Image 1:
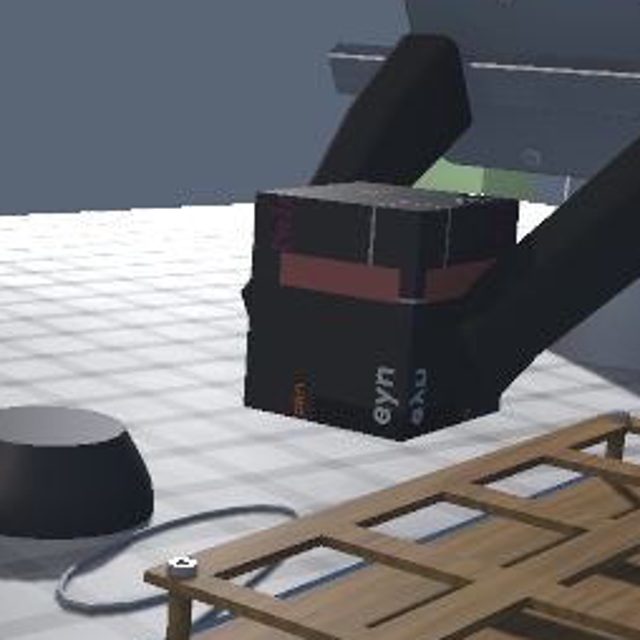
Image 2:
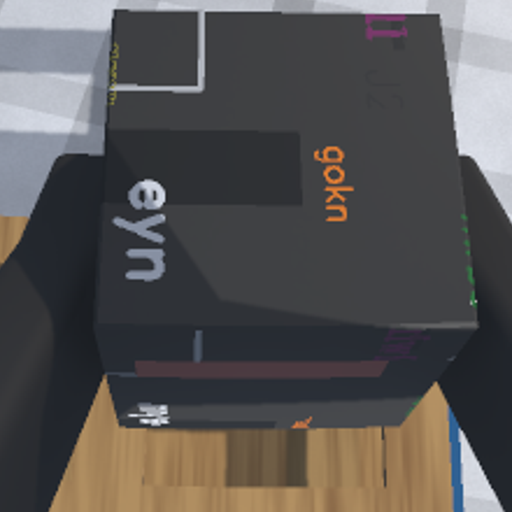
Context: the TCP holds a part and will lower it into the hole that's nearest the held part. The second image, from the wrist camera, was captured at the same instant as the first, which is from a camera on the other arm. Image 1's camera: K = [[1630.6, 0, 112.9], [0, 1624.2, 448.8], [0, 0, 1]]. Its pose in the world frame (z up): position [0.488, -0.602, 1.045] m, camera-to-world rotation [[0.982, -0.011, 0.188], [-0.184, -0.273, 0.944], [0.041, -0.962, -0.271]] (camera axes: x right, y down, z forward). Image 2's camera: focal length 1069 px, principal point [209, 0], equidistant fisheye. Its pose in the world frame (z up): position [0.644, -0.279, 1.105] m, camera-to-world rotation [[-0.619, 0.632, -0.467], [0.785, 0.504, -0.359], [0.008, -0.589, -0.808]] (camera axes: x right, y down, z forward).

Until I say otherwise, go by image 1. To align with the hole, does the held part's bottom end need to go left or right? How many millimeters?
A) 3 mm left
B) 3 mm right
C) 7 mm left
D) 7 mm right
A
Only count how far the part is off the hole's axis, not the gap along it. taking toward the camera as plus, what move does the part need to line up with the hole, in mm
-2 mm
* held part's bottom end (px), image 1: [371, 409]
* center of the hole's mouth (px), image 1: [344, 578]
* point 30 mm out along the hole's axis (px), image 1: [356, 438]
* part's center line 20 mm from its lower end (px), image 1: [379, 310]
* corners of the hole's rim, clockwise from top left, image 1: [210, 575], [322, 535], [477, 581], [370, 629]
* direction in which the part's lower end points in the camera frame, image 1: [-0.04, 0.96, 0.26]
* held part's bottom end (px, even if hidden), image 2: [258, 300]
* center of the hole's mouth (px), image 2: [265, 374]
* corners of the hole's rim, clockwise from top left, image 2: [153, 264], [377, 267], [386, 487], [142, 484]
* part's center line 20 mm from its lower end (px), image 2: [268, 243]
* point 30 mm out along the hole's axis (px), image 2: [277, 316]
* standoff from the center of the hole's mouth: 37 mm
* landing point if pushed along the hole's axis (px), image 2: [247, 374]
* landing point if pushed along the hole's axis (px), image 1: [357, 582]
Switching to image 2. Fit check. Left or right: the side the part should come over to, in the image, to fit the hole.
Right
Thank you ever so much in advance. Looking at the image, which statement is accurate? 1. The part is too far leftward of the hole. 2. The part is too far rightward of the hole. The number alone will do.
1
